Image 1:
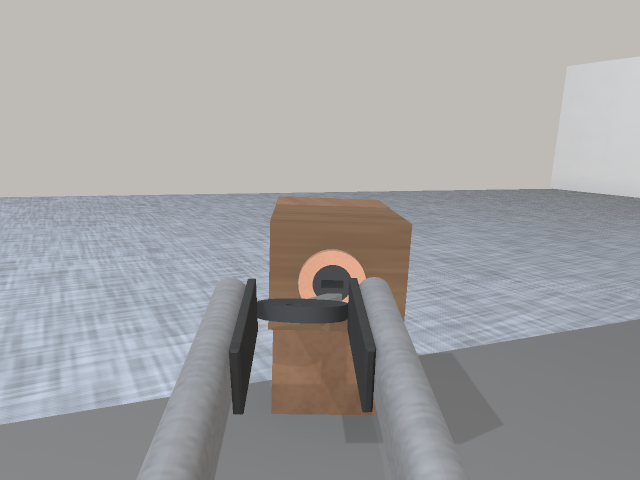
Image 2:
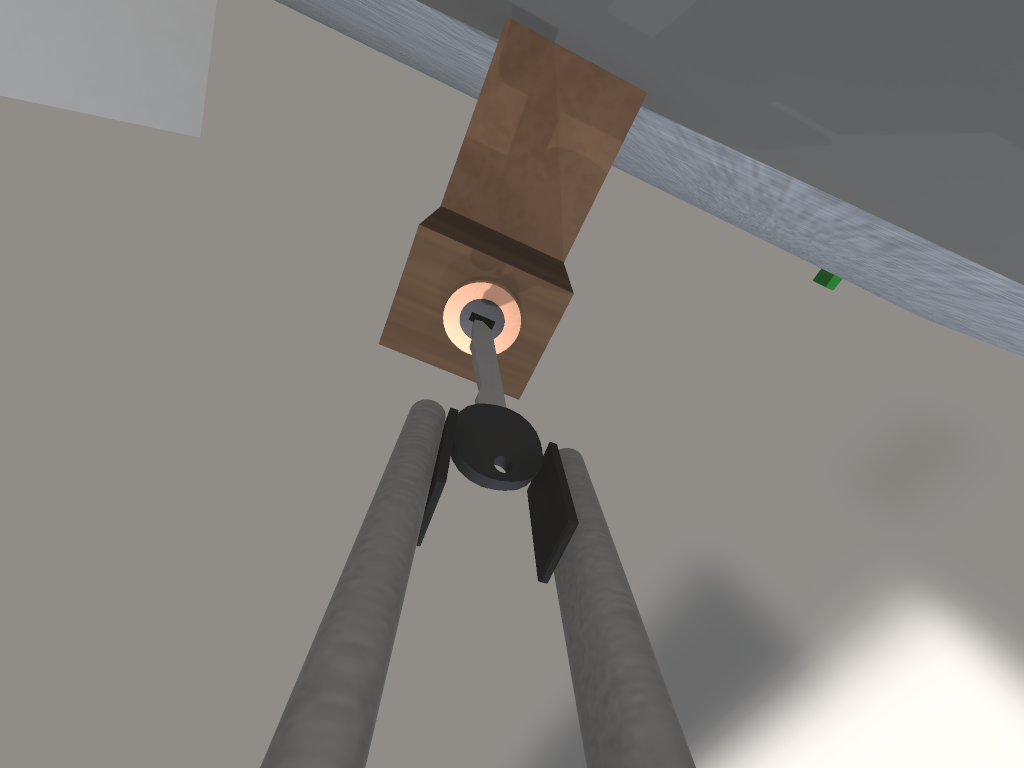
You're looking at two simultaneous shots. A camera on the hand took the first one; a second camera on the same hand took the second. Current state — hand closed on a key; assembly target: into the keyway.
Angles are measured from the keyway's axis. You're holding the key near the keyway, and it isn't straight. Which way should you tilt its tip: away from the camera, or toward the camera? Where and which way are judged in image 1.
toward
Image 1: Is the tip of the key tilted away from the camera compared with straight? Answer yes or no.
yes
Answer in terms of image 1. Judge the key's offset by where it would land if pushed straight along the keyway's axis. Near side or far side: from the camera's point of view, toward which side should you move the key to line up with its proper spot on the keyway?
Near side
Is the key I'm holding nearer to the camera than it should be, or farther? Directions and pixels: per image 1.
It's farther than it should be.
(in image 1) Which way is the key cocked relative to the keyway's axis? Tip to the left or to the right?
Right
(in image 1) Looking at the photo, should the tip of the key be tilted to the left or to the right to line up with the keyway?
To the left.
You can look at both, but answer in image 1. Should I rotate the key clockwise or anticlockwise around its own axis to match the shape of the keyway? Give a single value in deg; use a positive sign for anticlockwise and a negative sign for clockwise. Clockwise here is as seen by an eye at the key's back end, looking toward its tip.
-2
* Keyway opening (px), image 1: (332, 284)
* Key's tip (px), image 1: (338, 297)
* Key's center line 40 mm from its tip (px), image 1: (302, 309)
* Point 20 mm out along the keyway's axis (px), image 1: (337, 305)
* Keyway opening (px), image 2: (482, 320)
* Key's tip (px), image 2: (477, 323)
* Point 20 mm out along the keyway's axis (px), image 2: (475, 348)
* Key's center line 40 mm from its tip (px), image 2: (496, 445)
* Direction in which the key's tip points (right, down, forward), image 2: [-0.15, -0.72, 0.67]
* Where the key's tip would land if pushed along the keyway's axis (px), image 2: (479, 313)
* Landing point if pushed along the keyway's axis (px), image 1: (336, 289)
